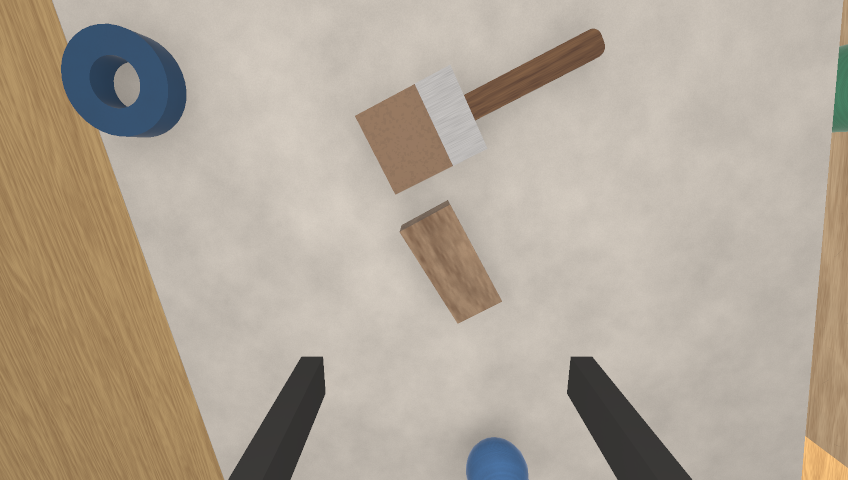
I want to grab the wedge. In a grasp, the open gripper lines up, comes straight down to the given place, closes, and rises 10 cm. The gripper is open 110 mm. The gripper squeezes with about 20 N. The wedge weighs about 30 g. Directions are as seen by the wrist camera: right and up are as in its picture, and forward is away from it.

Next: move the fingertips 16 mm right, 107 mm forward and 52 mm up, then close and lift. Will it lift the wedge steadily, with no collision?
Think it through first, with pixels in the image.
Open fingertips: (385, 251) and (533, 251)
Their height above the table: 8 mm
Way in: clear.
The fingers overlap it by 14 mm from their tips.
Width at the pads: 50 mm
Once gripped, the pads press on it about 10° from head-on.
Weight: about 30 g
Center of mass: (446, 253), 3 mm horizontally from the middle of where it's gripped
The pads can hold that.
Answer: Yes
